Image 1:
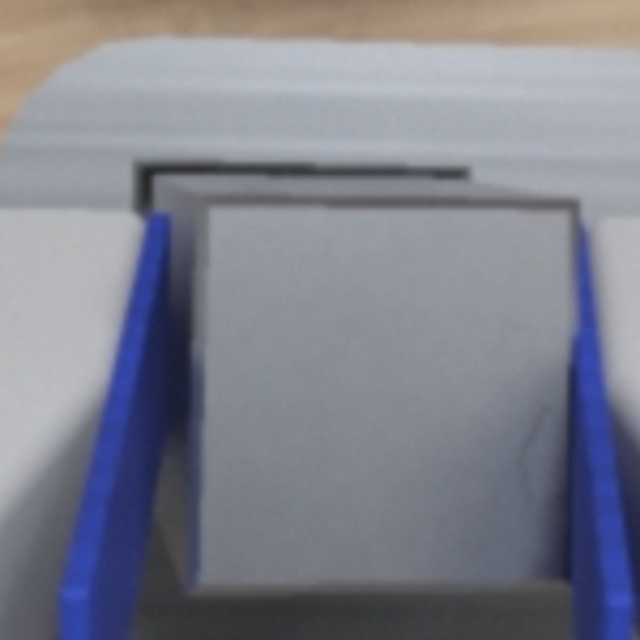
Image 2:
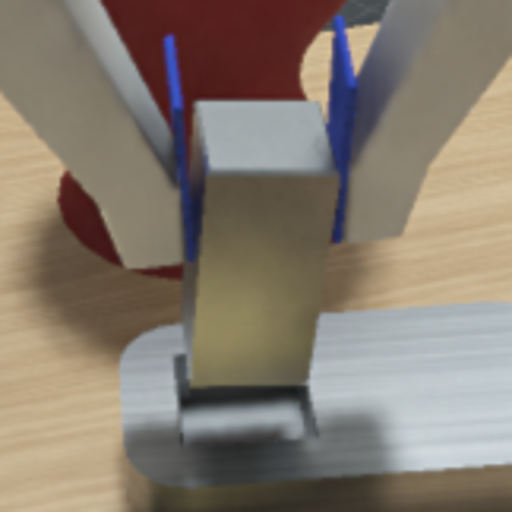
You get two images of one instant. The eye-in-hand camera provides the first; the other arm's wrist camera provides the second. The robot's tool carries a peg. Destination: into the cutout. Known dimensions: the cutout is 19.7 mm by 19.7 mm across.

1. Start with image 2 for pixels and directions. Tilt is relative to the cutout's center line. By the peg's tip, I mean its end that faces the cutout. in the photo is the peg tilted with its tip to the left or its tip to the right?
left

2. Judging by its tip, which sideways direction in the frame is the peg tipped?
Left

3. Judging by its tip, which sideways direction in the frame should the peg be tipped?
Right

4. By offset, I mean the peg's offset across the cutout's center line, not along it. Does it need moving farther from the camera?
No.
